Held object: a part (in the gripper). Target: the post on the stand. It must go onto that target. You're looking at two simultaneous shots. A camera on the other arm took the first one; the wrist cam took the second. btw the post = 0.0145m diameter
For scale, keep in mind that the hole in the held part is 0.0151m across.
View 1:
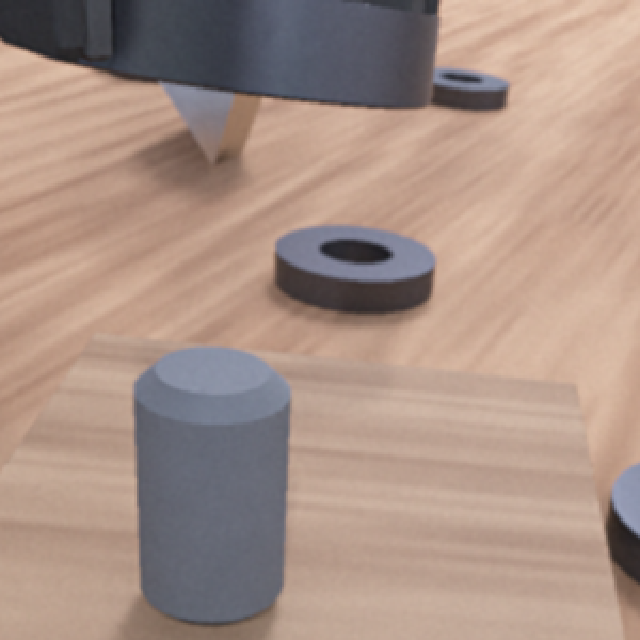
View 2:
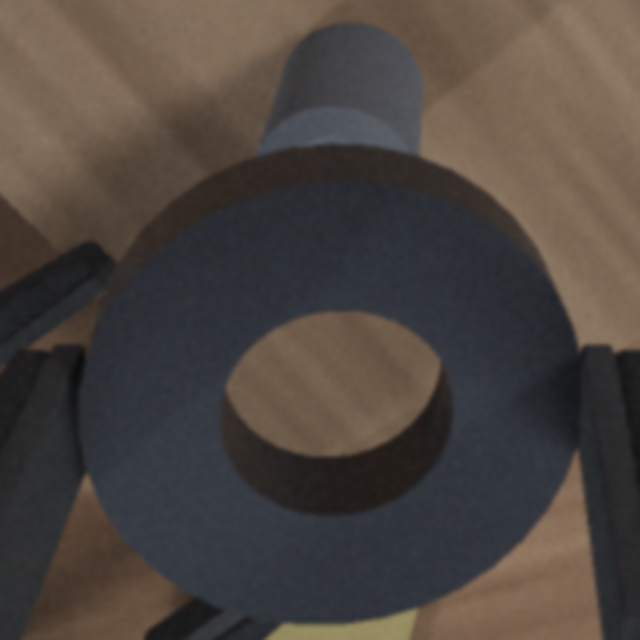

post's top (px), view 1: (213, 369)
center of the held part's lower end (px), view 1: (235, 77)
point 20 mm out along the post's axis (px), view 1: (214, 152)
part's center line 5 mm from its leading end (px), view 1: (239, 12)
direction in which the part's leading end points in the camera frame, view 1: [-0.15, 0.91, 0.39]
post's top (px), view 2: (332, 192)
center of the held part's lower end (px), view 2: (332, 362)
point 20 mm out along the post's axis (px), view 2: (310, 314)
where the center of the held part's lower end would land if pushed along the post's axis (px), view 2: (357, 195)
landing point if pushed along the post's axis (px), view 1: (231, 364)

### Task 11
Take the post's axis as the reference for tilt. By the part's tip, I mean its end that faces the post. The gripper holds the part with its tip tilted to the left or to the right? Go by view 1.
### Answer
The tip is tilted to the left.

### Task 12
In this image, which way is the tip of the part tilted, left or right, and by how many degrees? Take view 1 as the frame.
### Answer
Left, 3 degrees

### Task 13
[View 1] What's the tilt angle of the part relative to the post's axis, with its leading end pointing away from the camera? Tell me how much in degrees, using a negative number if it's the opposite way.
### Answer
-8

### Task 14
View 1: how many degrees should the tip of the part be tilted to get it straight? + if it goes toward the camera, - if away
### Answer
-8°

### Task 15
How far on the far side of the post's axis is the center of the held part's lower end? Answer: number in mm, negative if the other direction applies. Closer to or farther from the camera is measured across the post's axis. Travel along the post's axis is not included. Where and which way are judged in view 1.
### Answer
+1

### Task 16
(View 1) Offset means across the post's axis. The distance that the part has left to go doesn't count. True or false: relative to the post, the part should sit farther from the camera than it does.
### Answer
False
